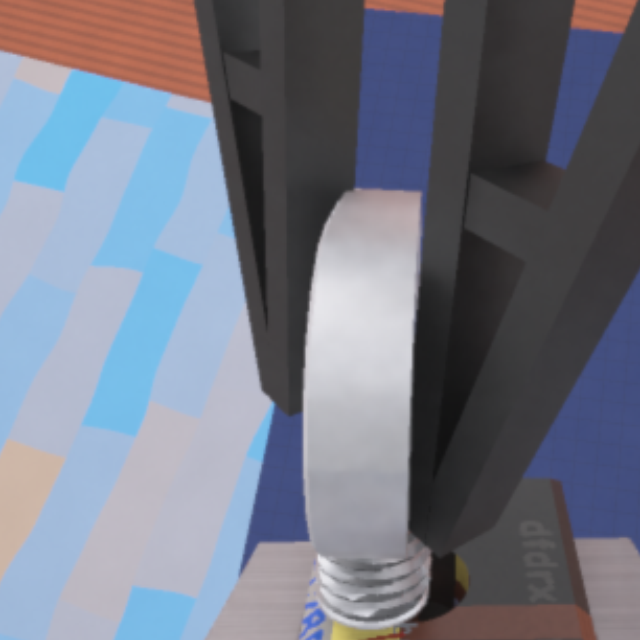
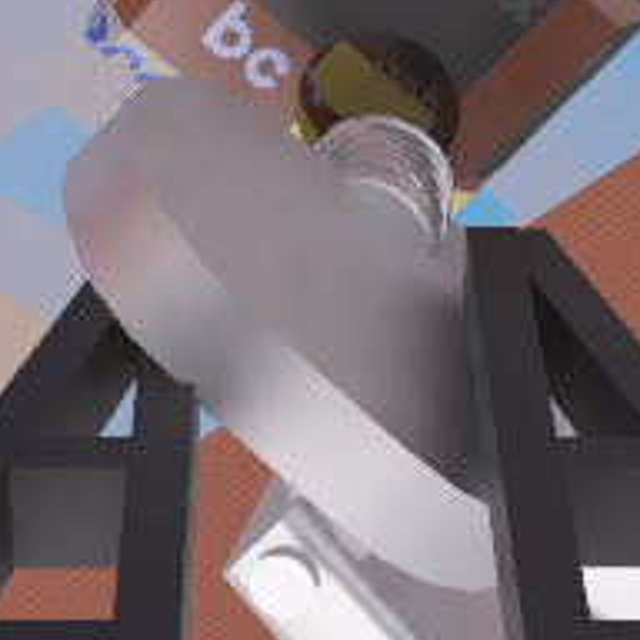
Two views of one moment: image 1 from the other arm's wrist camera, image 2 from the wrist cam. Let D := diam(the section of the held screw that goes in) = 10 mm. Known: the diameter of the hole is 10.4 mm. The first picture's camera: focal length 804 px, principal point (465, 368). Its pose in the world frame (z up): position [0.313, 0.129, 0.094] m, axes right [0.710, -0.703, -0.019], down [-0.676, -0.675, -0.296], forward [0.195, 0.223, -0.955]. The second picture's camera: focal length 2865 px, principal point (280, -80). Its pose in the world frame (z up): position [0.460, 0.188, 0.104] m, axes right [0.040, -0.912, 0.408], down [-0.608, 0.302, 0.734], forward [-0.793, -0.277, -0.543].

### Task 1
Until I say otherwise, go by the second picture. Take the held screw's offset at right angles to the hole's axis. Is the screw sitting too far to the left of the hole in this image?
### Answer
No

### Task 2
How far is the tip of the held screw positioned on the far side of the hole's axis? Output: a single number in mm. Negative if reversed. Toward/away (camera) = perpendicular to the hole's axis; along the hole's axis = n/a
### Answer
4.5

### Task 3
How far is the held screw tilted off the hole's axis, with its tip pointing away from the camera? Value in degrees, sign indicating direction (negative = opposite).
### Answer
5

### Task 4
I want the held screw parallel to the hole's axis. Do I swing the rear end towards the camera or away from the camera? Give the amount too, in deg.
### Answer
Away, 5°

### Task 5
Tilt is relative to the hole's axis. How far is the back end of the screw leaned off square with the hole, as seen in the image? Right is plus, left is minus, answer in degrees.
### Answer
-4°
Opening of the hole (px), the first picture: (412, 579)
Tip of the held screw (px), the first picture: (372, 593)
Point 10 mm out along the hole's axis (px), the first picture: (410, 492)
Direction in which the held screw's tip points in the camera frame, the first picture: [-0.06, 0.92, 0.39]
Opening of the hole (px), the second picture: (376, 109)
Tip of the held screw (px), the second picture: (378, 186)
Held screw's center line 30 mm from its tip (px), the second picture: (303, 387)
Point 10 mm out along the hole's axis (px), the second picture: (362, 181)
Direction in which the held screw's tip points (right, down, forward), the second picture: [0.16, -0.27, 0.95]
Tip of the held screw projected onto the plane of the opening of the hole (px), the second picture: (380, 175)
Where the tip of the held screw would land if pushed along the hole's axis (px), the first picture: (373, 606)
